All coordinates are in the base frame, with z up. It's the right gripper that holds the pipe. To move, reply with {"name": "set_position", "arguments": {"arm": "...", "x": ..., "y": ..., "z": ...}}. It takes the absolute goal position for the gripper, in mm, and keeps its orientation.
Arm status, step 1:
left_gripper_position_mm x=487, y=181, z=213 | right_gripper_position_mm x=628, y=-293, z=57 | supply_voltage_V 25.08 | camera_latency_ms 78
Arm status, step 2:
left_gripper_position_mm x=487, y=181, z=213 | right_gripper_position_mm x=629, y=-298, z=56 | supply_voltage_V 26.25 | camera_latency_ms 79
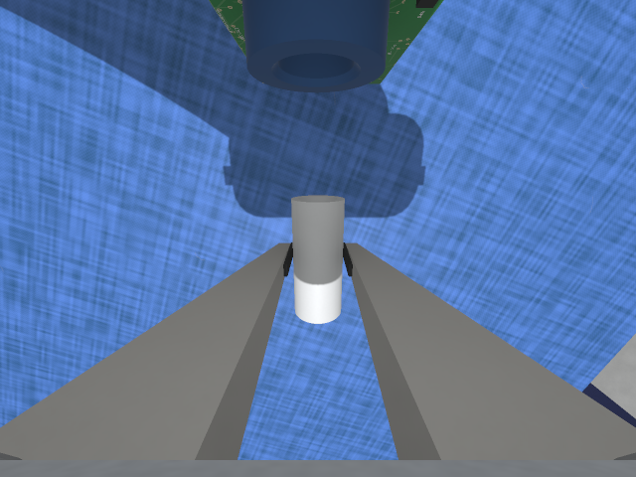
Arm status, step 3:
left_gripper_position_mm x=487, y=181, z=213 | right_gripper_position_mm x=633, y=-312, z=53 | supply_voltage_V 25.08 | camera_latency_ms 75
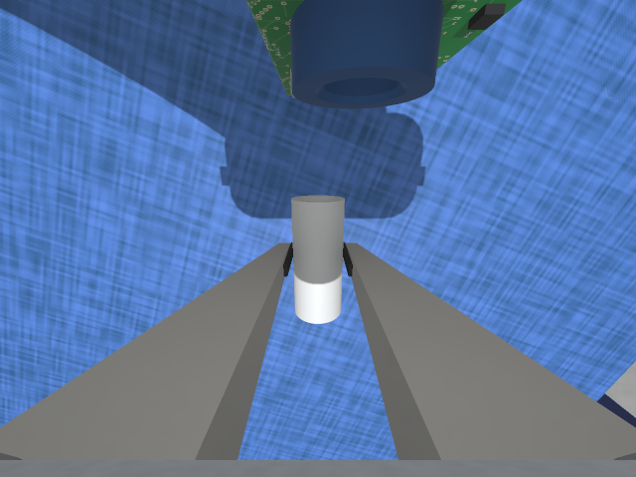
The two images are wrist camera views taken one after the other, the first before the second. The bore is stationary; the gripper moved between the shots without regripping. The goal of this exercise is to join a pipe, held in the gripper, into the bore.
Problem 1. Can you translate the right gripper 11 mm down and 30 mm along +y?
{"name": "set_position", "arguments": {"arm": "right", "x": 633, "y": -282, "z": 42}}
